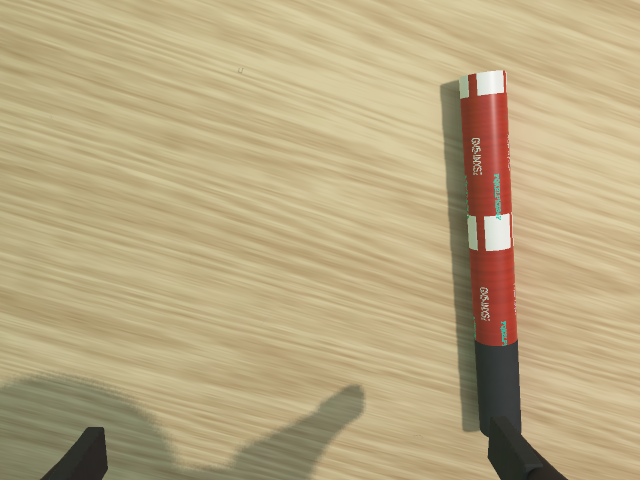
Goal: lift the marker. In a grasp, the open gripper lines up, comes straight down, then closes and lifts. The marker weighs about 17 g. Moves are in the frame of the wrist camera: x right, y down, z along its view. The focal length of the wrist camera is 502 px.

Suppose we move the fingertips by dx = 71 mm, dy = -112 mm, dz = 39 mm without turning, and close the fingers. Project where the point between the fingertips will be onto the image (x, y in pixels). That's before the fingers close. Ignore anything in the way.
(502, 88)

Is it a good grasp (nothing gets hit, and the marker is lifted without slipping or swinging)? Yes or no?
Yes
